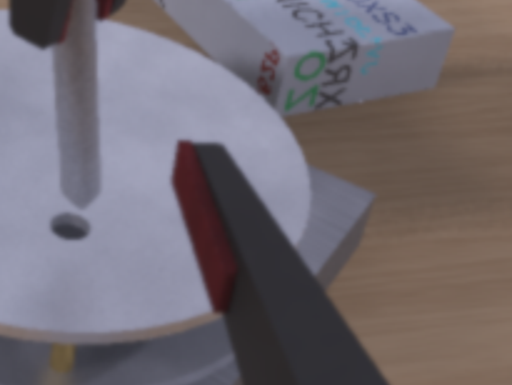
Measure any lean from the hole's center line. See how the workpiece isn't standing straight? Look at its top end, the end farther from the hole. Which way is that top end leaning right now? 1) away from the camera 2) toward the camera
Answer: 2
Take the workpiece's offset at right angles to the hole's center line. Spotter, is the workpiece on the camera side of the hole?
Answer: Yes
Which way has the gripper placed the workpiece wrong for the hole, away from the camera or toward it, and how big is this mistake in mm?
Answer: Toward the camera, 4.9 mm.
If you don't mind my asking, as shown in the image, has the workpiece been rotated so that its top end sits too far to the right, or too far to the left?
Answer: Its top end sits 8° too far to the left.
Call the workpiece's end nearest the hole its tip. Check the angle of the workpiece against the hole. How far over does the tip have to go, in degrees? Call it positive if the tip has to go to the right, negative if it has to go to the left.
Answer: -8°
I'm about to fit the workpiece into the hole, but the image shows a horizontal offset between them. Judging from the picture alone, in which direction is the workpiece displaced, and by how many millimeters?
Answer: Right, 1.7 mm.
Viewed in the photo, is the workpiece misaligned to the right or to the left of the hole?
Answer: Right
